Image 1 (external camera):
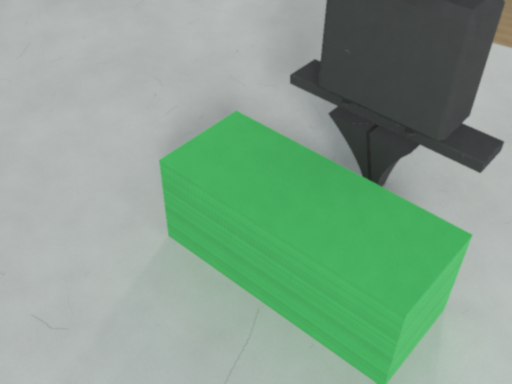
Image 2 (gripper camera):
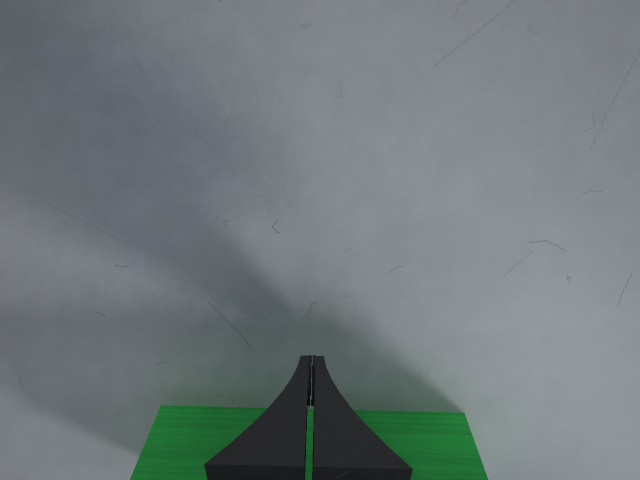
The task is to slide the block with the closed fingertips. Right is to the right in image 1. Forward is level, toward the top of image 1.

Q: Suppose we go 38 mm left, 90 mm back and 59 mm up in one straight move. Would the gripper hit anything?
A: Yes
